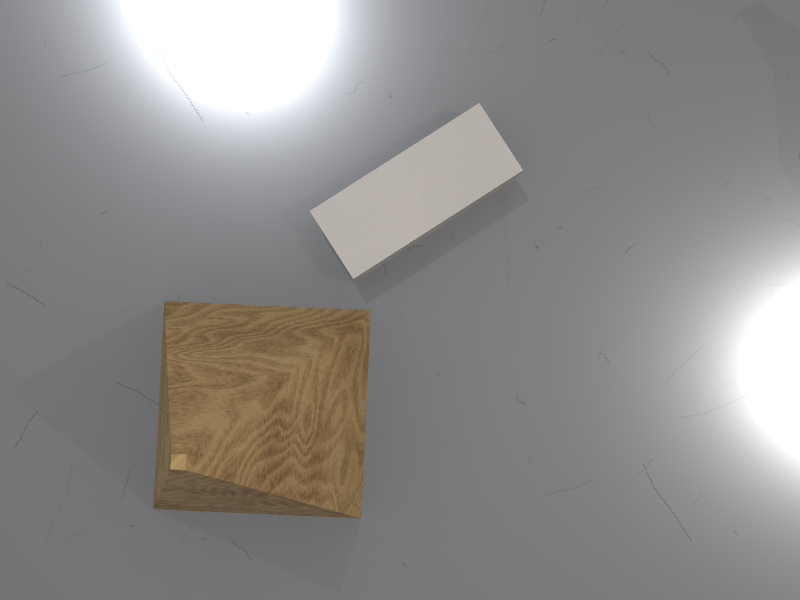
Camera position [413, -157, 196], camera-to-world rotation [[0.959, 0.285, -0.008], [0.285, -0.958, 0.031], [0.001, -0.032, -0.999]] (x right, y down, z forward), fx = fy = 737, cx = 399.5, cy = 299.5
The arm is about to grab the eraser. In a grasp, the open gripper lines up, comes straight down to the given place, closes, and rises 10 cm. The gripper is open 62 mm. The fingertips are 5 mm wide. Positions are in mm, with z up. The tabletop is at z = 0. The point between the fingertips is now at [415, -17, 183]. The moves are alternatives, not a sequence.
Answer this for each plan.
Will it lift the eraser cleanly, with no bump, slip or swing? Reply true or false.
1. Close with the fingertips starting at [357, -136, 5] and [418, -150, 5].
false
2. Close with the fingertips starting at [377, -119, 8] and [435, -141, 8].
true
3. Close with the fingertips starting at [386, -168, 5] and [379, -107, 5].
false
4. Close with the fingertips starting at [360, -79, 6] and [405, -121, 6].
false
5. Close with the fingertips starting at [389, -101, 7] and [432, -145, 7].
true
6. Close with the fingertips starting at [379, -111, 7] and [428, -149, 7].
true
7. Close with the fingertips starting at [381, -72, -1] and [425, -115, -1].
false
